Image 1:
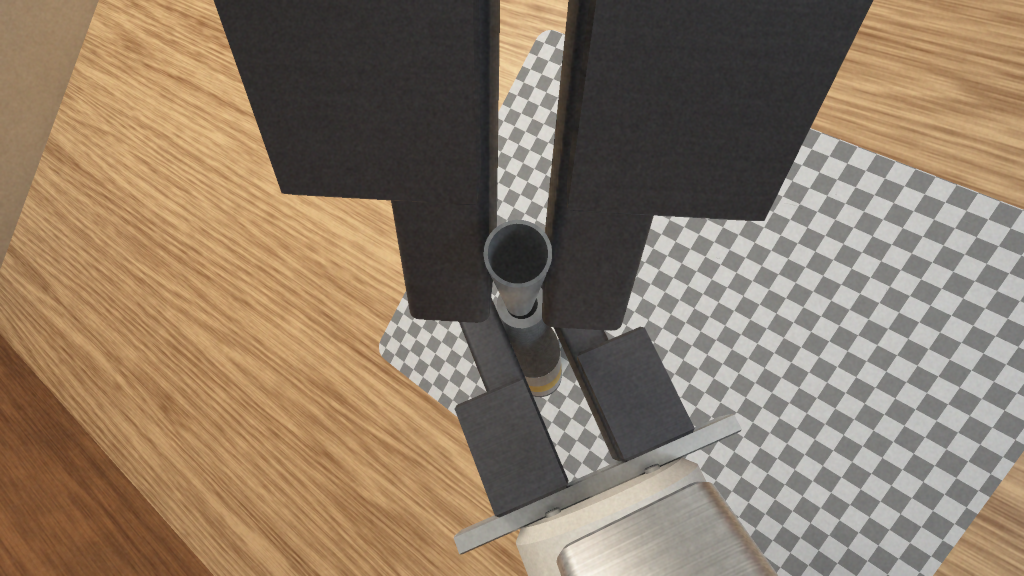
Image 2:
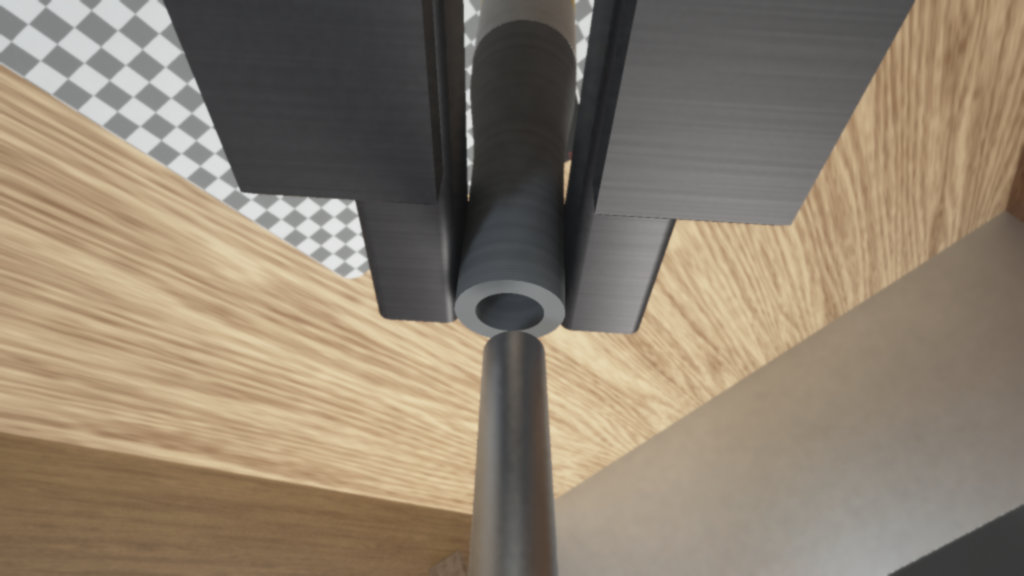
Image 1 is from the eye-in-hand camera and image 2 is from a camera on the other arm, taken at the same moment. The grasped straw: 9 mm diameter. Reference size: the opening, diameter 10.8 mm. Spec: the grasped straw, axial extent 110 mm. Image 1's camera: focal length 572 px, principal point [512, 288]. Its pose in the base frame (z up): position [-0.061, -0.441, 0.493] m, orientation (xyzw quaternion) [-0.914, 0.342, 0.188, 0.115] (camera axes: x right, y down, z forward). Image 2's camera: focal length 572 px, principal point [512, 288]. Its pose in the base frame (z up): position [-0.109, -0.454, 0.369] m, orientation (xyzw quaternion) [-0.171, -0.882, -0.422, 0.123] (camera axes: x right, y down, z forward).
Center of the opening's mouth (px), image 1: [521, 303]
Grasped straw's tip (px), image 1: [519, 302]
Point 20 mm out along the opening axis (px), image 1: [516, 282]
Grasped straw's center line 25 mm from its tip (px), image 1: [519, 296]
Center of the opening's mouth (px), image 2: [509, 312]
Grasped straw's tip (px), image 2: [514, 354]
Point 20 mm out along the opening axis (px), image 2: [502, 436]
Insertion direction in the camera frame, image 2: [0.05, -0.81, 0.58]
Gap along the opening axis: 8.4 mm
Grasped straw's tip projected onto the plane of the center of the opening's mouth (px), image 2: [516, 305]
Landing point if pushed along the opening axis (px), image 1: [521, 310]

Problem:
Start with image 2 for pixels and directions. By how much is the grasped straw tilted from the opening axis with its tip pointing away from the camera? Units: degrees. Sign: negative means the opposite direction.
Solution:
17

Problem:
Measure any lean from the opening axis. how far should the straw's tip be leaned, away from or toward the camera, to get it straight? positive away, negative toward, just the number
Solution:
-17°

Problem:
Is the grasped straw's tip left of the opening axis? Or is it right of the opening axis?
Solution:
Right

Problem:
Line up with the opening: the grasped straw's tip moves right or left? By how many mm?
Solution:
1.0 mm left

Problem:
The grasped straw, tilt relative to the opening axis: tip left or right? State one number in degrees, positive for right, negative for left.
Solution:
-2

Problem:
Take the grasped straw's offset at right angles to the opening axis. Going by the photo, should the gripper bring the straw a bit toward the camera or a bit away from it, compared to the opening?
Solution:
A bit away from the camera, 2.1 mm.

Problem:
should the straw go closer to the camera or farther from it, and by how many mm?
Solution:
farther from the camera, 2.1 mm
